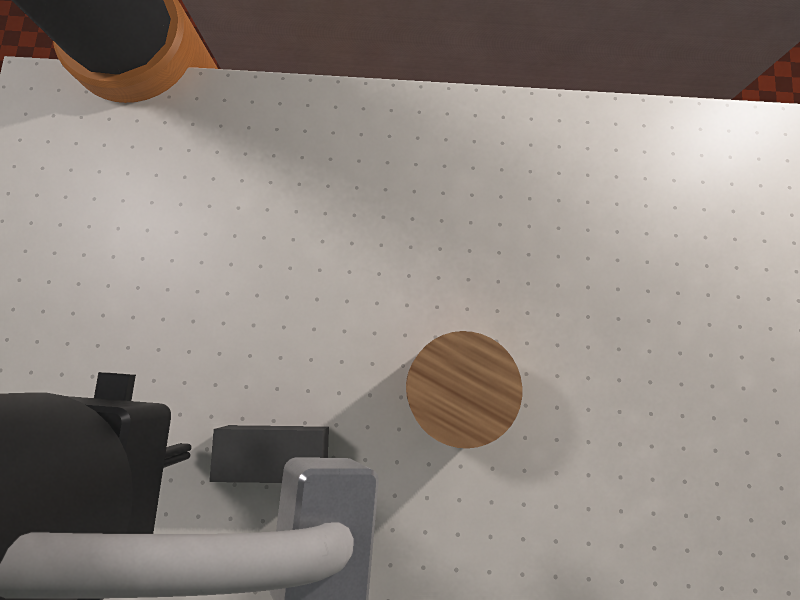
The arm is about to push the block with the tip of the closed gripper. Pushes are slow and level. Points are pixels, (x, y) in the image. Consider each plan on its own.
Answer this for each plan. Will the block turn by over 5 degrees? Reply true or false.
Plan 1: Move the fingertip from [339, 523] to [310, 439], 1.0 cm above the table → true
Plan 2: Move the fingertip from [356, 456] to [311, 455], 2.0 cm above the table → false
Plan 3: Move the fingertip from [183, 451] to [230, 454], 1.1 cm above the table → false
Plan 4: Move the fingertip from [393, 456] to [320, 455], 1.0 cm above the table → false
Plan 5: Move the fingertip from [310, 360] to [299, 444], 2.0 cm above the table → true
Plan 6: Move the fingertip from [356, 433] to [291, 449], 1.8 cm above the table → false
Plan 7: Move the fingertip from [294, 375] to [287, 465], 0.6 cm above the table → true
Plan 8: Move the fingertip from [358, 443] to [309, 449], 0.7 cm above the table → false
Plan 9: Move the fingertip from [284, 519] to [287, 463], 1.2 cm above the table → true
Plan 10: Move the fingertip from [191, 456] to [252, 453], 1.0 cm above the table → false
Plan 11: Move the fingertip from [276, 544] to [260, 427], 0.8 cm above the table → true
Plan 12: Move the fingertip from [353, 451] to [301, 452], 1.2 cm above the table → false
